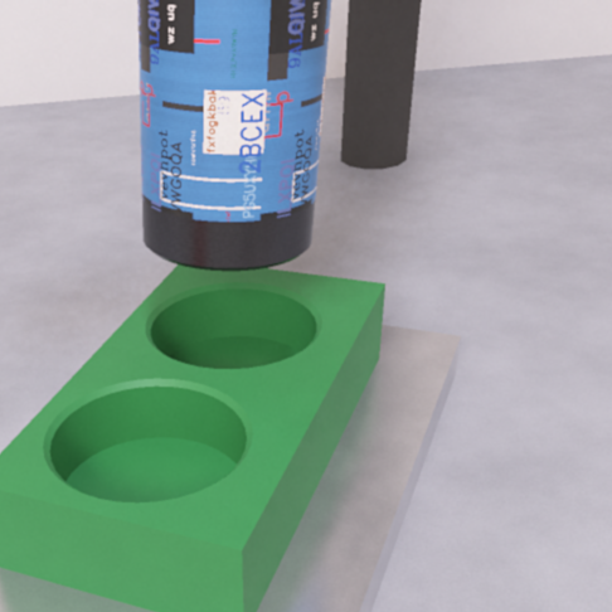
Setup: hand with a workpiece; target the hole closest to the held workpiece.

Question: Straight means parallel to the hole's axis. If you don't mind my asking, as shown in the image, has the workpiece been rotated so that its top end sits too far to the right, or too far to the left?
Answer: Its top end sits 3° too far to the right.
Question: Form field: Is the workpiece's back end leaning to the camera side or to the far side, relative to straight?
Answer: The back end leans 5° to the far side.
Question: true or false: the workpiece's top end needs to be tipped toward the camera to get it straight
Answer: true
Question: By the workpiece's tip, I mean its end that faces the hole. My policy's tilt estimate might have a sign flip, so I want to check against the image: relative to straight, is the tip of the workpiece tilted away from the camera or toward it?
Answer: The tip is tilted toward the camera.
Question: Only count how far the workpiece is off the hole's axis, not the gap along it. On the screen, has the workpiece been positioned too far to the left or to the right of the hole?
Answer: It has been positioned too far to the left.
